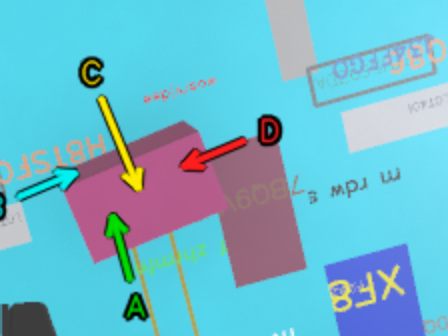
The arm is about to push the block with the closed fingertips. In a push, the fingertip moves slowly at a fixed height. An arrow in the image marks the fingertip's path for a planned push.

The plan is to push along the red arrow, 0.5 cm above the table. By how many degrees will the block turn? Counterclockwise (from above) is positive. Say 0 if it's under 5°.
0
